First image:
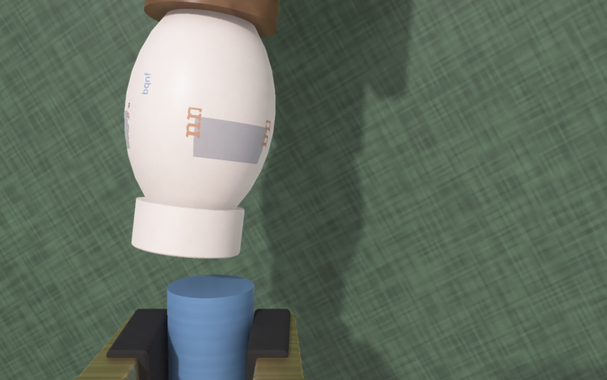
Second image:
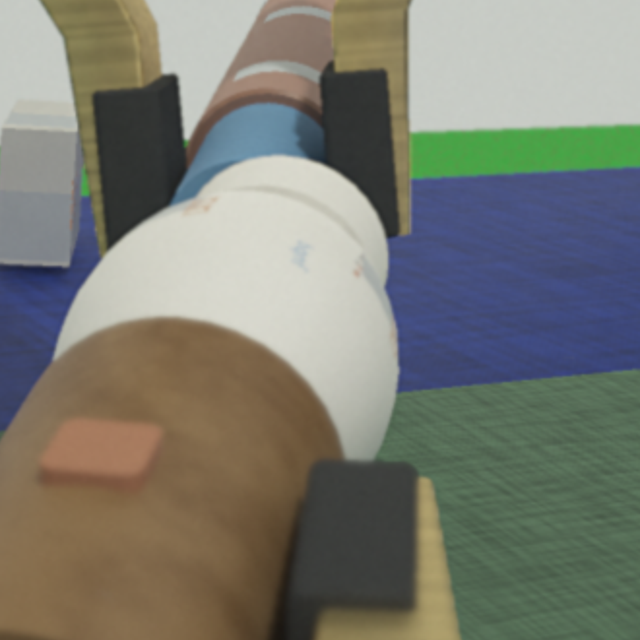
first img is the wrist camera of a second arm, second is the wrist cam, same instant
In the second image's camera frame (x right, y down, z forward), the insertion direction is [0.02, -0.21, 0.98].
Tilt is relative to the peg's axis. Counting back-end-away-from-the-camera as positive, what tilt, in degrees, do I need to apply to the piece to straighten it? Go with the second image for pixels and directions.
-6.0 degrees

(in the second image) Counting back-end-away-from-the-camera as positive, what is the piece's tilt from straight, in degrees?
6.0 degrees

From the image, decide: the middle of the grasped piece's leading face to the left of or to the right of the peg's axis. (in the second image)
right

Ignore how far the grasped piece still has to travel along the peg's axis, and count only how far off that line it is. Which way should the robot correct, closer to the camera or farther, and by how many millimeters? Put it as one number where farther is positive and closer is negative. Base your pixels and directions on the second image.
+2 mm

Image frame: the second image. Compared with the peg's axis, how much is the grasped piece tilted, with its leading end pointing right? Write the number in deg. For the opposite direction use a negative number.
4.2

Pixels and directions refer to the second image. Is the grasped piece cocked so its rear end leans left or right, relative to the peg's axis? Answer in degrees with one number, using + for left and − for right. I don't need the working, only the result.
4.2
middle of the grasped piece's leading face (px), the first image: (186, 248)
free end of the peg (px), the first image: (211, 285)
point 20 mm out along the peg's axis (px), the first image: (210, 199)
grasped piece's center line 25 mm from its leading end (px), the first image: (198, 139)
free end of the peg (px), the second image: (244, 239)
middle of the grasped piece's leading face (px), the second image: (284, 255)
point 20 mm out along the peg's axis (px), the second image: (226, 292)
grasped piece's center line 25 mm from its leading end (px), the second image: (240, 345)
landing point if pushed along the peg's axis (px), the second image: (289, 233)
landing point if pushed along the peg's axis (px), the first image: (186, 285)
